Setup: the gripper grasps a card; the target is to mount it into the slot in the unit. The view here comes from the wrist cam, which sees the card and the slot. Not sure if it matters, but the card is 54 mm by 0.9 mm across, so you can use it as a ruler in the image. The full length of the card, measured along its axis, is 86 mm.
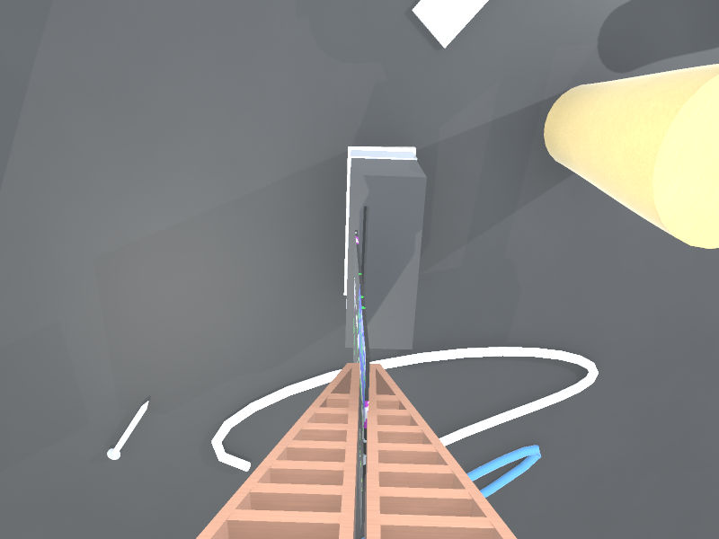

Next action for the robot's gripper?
Move the card 3.4 mm to the right and 6.0 mm toward the viewer. Then guide it straight in.
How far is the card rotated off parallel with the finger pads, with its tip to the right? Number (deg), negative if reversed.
-3
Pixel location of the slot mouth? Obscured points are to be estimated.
(363, 273)
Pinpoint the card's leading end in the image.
(355, 295)
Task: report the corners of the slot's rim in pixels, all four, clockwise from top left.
(363, 207), (368, 207), (363, 332), (358, 332)
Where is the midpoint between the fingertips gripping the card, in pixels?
(363, 388)
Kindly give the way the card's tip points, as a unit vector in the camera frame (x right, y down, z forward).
[-0.03, -0.40, 0.92]
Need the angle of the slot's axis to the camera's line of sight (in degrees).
22°
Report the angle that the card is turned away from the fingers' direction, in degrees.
4°
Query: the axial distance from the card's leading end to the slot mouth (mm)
8.3 mm
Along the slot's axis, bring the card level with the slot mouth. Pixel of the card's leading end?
(355, 286)
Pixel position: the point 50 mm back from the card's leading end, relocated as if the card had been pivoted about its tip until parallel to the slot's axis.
(354, 363)
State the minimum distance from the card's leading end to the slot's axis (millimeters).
6.9 mm
